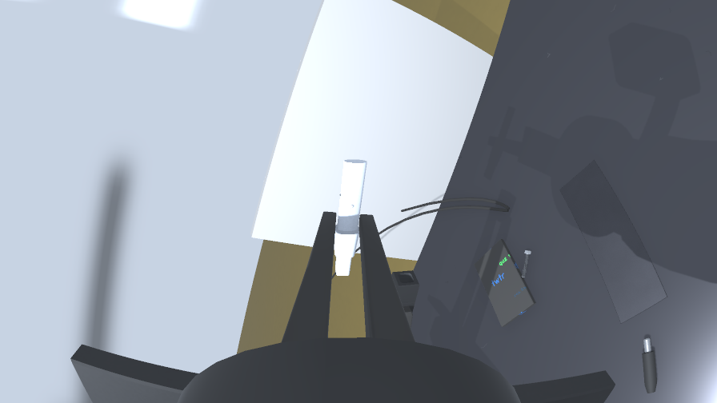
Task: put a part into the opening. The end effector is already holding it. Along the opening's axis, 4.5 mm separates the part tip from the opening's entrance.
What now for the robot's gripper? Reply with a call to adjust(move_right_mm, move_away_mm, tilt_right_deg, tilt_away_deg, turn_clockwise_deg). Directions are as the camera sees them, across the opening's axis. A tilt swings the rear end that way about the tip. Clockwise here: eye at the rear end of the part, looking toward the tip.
adjust(33.4, 7.3, -2, 1, 0)

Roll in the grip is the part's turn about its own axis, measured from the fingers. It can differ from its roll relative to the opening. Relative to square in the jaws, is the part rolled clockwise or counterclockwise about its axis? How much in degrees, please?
Can't tell exactly from this view: somewhere between 15° clockwise and 14° counterclockwise. A closer look or another angle would help.

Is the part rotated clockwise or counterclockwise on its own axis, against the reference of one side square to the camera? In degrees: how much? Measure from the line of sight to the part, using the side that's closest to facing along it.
Hard to tell from this view: somewhere between 6° counterclockwise and 35° counterclockwise. I'd look again from closer, or from another side.
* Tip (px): [342, 271]
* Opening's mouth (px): [405, 277]
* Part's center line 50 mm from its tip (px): [352, 185]
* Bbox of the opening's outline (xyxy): [397, 272, 414, 283]
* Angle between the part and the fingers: 79°
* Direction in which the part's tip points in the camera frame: [-0.11, 0.86, 0.51]
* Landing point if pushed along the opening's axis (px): [341, 278]
